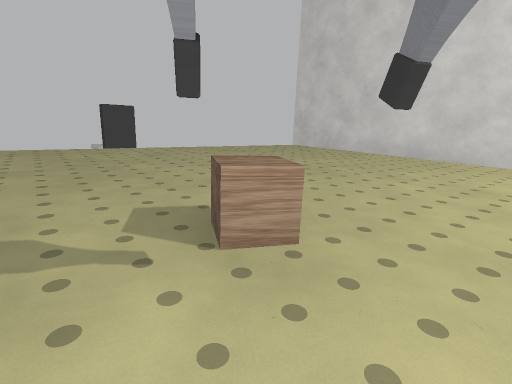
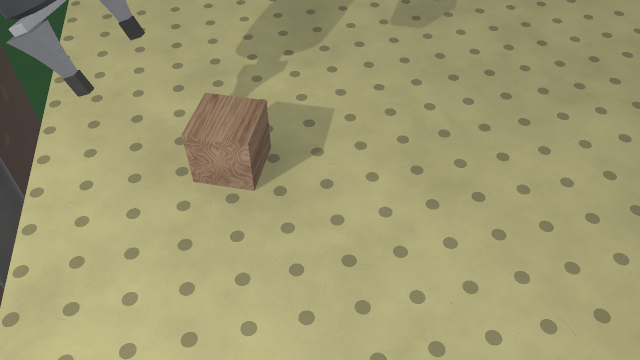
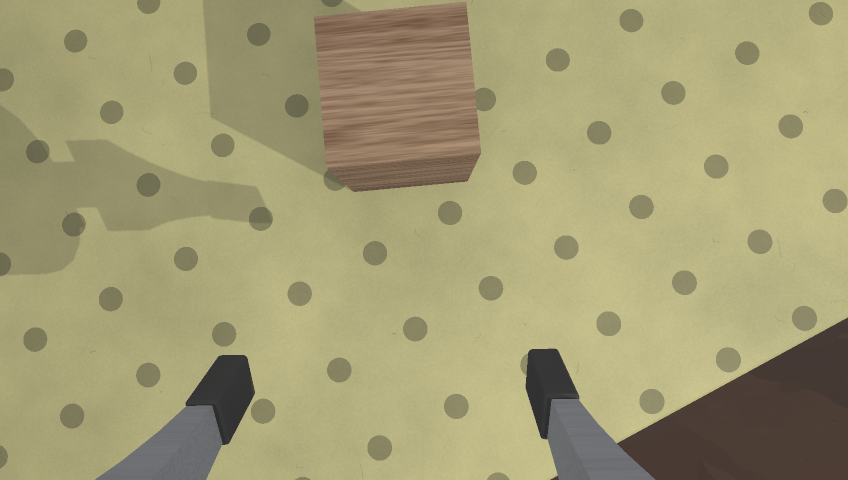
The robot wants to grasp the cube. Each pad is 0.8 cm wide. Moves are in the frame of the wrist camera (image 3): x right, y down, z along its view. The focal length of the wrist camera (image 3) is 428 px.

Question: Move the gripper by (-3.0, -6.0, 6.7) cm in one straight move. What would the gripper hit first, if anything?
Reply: The cube
